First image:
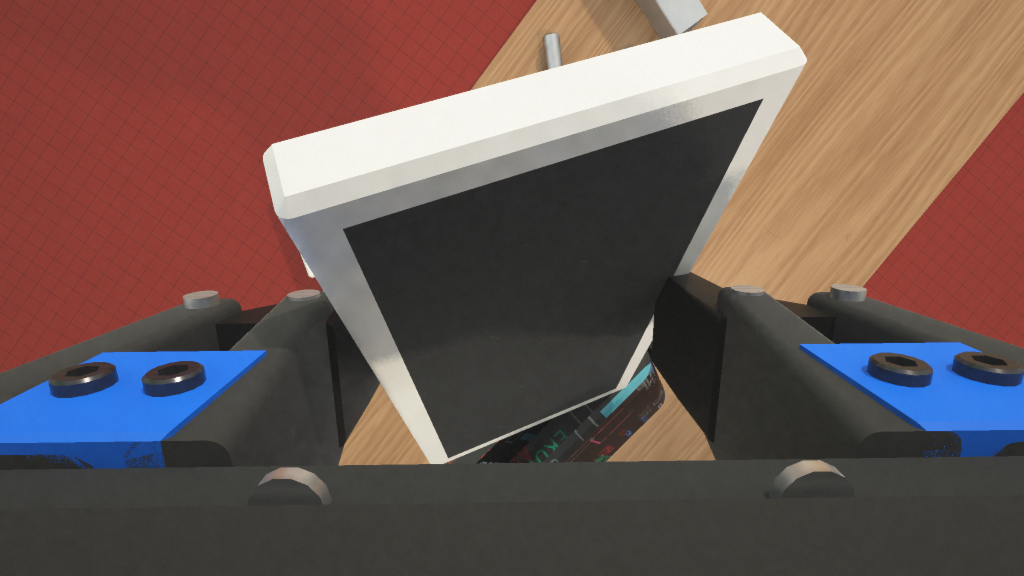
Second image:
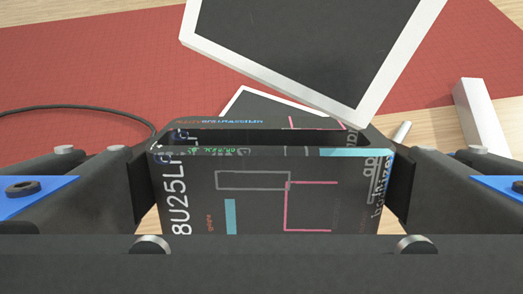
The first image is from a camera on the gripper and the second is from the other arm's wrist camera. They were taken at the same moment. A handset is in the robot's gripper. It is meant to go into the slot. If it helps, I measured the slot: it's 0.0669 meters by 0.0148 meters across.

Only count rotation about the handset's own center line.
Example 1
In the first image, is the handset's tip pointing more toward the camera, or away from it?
away
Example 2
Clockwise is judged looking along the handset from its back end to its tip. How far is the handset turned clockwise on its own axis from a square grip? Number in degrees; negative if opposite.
-22
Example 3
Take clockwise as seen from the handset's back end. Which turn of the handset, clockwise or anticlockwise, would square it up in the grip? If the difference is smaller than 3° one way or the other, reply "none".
clockwise
